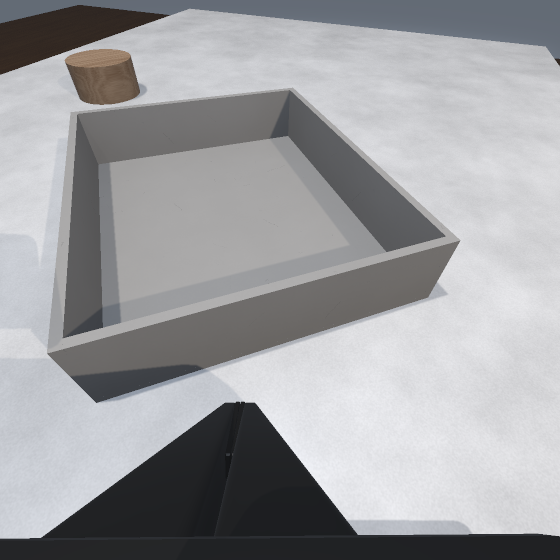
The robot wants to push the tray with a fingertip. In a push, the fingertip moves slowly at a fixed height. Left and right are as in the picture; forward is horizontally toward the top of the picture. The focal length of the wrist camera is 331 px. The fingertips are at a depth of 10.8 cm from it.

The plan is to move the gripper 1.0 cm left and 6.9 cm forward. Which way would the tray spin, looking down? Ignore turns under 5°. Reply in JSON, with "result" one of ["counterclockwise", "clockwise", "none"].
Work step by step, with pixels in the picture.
The push goes from [240, 411] to [231, 260].
In the picture, it goes mostly up.
The center of mass is at [228, 204]. Projected to the push's height, it's at [227, 197].
The push's line passes through the center of mass.
Pushing up, through the center of mass, slides it with almost no turn.
Answer: {"result": "none"}

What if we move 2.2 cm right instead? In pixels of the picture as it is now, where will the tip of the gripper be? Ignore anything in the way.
[308, 412]

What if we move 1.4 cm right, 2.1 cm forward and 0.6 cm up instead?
[284, 347]

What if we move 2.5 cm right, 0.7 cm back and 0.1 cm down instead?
[319, 435]

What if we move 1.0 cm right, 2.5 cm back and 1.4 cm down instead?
[269, 511]

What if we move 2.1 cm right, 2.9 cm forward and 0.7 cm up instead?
[302, 325]

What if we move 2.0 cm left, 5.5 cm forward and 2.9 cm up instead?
[193, 230]
